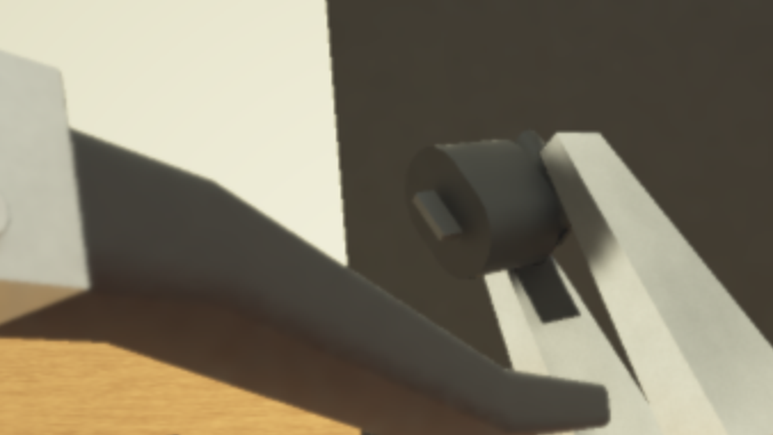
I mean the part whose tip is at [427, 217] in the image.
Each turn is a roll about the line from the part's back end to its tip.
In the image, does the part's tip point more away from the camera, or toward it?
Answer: toward
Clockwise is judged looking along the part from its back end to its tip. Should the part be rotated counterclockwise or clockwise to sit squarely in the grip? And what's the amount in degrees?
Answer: 7° counterclockwise
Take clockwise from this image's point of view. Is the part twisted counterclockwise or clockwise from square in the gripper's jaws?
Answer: counterclockwise
